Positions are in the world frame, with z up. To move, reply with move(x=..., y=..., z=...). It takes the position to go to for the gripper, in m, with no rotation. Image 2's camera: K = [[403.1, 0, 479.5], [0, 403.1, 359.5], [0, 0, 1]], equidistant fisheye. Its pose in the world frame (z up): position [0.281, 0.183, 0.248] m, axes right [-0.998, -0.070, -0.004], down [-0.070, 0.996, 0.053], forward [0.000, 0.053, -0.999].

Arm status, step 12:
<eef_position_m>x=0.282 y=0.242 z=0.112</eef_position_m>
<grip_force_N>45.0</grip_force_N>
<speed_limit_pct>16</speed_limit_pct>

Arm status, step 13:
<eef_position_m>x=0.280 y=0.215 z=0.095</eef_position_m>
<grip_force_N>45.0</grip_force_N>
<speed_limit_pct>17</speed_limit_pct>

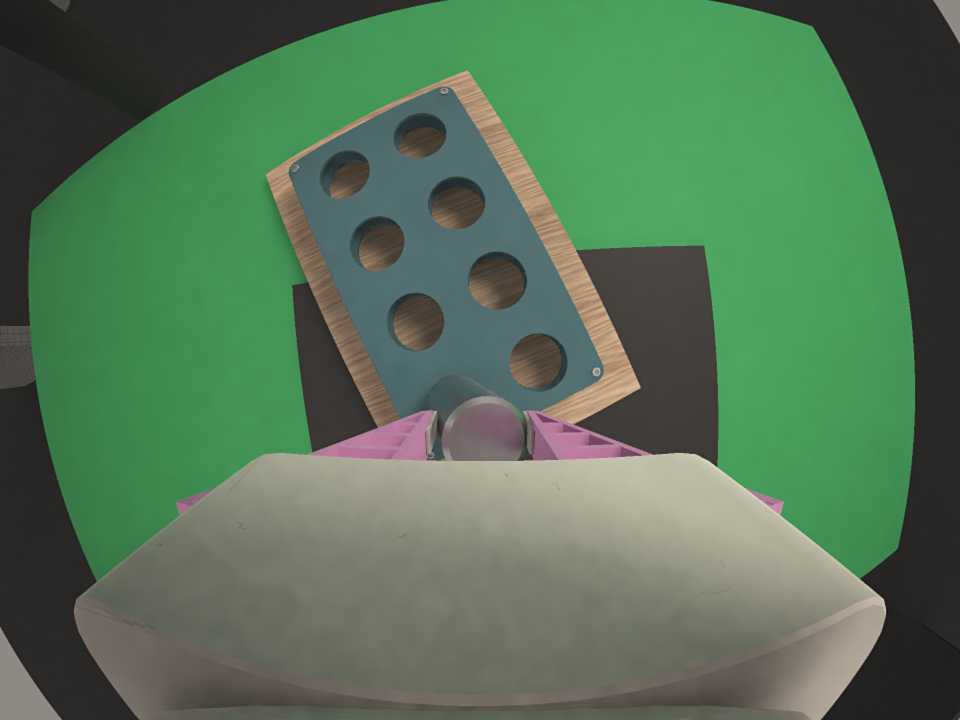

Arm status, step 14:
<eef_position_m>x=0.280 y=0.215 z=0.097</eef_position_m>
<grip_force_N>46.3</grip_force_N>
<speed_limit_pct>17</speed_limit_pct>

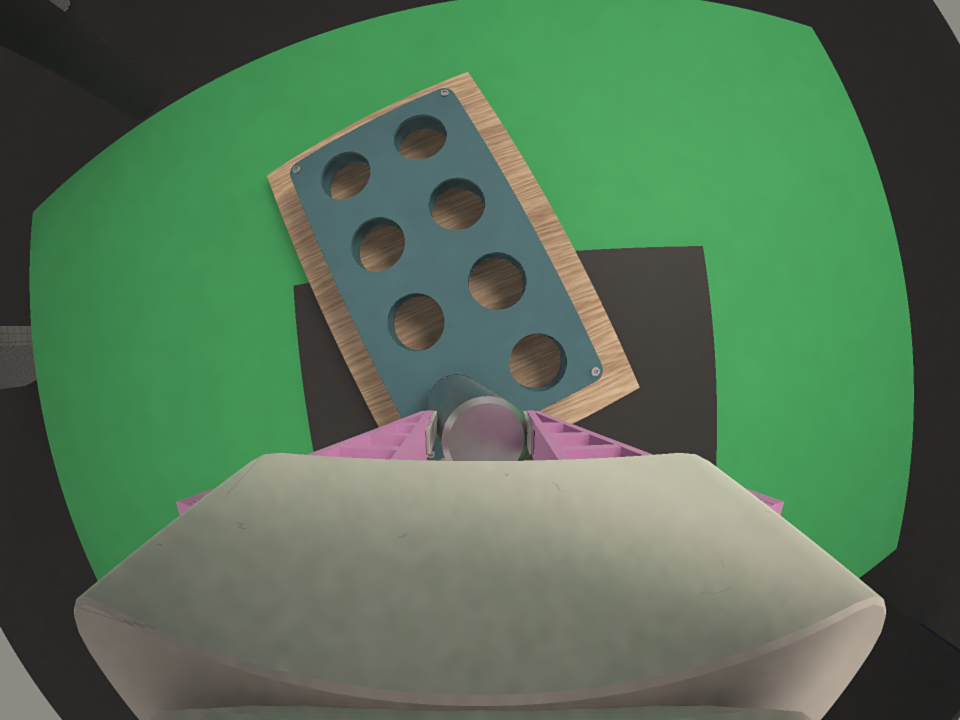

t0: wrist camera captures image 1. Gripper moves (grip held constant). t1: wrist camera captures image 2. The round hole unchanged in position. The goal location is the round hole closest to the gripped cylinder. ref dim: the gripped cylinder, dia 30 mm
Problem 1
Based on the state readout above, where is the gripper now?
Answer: x=0.280 y=0.215 z=0.097
